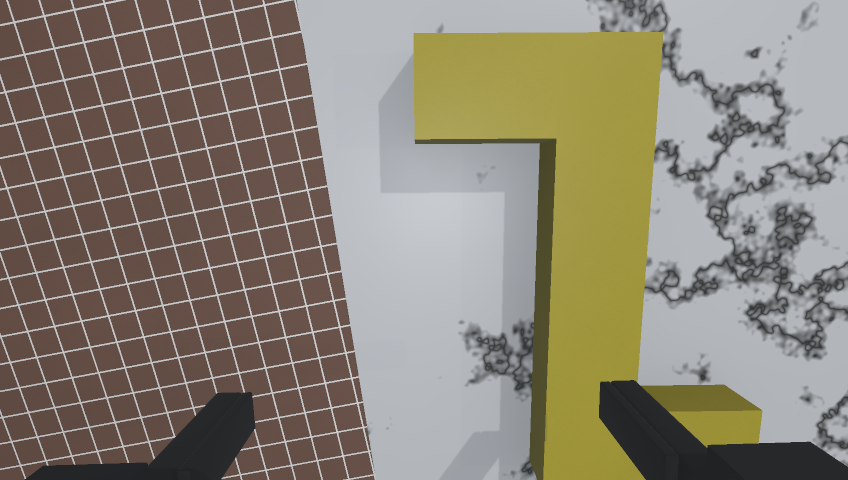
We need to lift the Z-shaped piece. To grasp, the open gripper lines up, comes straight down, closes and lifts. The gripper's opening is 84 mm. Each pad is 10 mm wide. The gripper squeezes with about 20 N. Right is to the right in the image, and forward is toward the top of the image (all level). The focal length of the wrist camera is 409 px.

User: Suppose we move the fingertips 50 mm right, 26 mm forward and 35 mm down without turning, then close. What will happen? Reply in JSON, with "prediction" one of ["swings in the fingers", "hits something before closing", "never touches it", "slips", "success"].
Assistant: {"prediction": "success"}

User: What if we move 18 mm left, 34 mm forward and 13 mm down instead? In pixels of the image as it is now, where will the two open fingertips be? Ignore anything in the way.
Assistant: [198, 260] and [518, 251]
